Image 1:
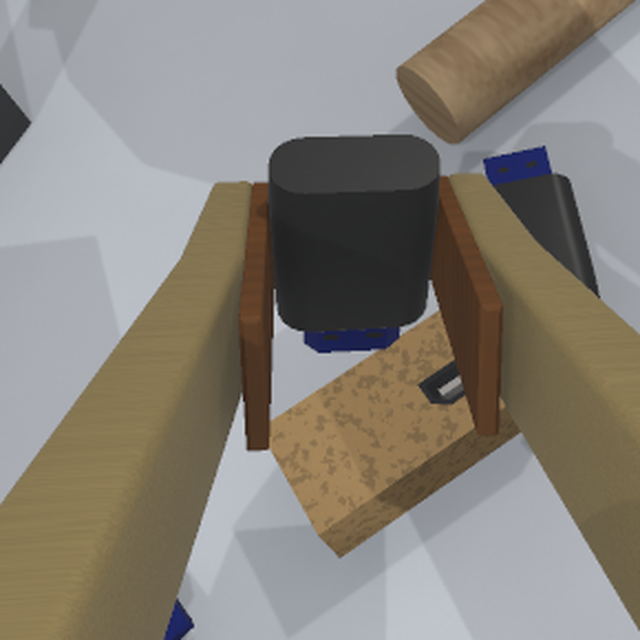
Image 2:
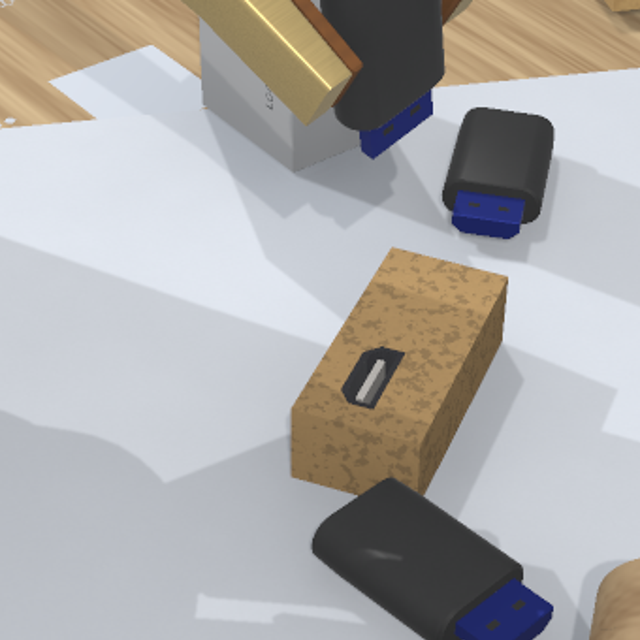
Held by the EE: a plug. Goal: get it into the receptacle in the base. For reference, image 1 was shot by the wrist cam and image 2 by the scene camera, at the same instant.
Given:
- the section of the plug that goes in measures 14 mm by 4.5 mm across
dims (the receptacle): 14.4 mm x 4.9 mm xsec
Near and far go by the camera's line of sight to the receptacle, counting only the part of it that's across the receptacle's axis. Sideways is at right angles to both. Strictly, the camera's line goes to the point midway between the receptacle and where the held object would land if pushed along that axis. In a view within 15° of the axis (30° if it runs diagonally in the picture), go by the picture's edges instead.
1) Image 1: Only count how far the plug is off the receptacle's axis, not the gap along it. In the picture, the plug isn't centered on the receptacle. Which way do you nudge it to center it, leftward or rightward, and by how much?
Rightward, 14.7 mm
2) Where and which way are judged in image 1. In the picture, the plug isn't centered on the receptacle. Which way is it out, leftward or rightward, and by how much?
Leftward, 14.7 mm
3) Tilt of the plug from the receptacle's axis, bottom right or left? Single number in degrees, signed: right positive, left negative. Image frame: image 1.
-15
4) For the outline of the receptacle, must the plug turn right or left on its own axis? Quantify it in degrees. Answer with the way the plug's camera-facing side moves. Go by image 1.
Right, 26°
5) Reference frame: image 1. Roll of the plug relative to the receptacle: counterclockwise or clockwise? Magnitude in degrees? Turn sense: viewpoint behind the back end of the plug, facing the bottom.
Clockwise, 26°
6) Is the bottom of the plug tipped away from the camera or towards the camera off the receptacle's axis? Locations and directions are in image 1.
Towards
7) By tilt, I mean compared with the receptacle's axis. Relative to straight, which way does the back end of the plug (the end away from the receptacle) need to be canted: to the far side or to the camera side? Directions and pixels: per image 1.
Camera side
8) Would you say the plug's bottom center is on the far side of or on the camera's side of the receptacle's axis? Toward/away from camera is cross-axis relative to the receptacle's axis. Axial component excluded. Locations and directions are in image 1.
Camera's side
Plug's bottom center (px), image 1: [351, 339]
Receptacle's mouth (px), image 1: [465, 373]
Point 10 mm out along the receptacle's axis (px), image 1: [457, 351]
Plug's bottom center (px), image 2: [393, 130]
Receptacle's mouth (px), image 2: [370, 375]
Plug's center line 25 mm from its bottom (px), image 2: [383, 18]
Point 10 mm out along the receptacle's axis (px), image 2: [372, 331]
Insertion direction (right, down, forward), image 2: [-0.10, 0.73, 0.67]
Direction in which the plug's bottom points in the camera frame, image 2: [-0.01, 0.54, 0.84]
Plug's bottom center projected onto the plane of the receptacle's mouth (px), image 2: [385, 320]
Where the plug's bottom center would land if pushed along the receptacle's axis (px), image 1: [402, 434]
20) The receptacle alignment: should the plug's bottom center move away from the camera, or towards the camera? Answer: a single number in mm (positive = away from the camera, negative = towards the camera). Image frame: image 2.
-15.6
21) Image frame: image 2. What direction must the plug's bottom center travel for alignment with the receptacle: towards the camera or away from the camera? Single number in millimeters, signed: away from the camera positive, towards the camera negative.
-15.6
